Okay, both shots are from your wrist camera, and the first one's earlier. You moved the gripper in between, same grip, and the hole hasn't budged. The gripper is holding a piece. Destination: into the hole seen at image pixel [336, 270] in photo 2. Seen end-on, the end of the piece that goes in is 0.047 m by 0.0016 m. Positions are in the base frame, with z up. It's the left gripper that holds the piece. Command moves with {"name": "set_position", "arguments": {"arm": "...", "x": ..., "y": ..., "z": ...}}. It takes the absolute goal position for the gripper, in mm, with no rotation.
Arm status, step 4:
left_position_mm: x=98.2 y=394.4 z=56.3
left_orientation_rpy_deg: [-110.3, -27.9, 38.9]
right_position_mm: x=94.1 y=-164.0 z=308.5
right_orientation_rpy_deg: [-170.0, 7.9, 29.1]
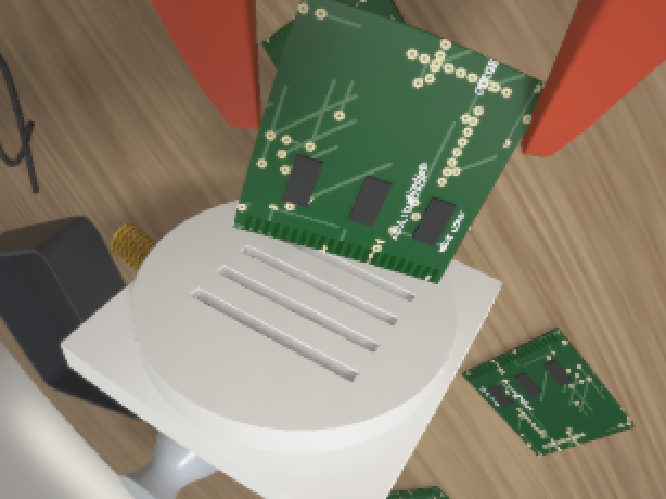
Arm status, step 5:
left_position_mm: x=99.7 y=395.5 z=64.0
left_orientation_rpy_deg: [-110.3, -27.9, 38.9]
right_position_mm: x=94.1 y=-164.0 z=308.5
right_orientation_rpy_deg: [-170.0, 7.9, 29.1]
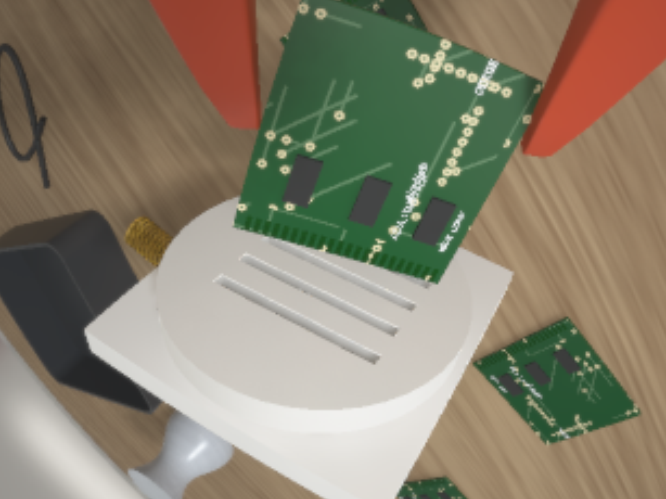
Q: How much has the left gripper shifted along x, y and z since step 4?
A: x=1.5 y=1.1 z=7.7
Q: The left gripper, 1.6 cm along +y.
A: {"name": "set_position", "arguments": {"arm": "left", "x": 99.7, "y": 411.5, "z": 64.0}}
